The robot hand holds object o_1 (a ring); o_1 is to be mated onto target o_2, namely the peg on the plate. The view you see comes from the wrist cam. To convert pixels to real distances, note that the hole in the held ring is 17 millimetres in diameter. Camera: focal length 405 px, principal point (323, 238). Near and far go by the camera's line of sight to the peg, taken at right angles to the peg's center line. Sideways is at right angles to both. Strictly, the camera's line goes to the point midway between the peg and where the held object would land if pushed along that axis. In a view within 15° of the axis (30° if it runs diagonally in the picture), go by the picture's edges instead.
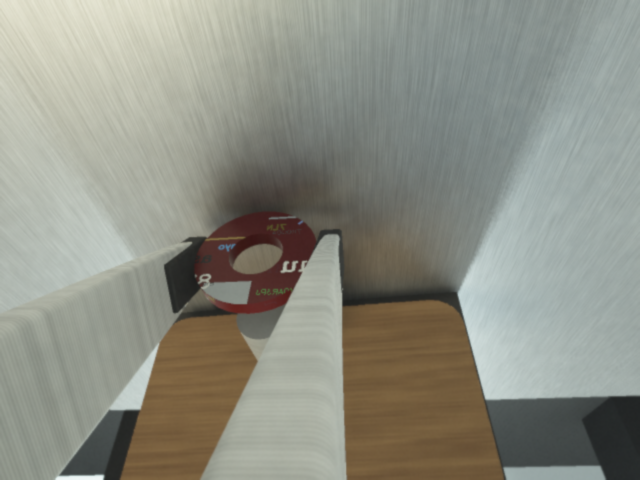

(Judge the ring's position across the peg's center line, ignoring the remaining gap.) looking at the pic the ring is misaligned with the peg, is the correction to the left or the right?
to the left
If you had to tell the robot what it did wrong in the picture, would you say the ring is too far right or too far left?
I'd say it's too far right.
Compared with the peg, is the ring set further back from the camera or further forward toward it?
Further back
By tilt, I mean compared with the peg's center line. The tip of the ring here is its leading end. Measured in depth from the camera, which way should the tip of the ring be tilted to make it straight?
Away from the camera
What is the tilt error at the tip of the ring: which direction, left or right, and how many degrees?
Left, 2.5°
